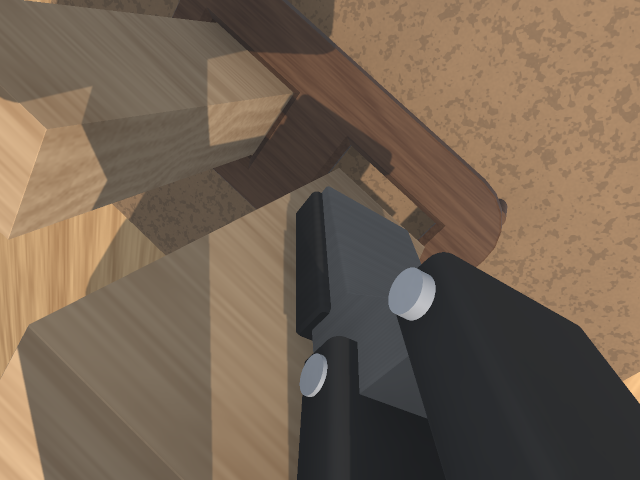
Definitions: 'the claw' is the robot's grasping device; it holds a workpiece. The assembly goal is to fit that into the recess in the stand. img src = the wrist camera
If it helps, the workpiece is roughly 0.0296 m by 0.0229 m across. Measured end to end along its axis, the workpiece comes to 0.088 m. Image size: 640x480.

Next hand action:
Swing the workpiece's tail end 2.3° to the left and 2.9° toward the bottom of the picture, pivoting on its tip. Shift the workpiece 3 mm toward the top of the picture. Then guide it straight in.
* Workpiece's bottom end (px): x=353, y=237
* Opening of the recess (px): x=362, y=216
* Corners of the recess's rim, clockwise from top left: x=348, y=146, x=434, y=225, x=375, y=281, x=298, y=208
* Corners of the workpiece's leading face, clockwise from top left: x=339, y=167, x=424, y=247, x=366, y=302, x=288, y=228
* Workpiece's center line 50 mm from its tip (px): x=270, y=323
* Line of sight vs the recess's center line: 24.8°
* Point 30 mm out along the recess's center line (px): x=321, y=256
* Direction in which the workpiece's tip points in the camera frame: [0.34, -0.29, 0.89]
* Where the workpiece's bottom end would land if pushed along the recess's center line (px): x=362, y=227
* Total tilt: 3.7°
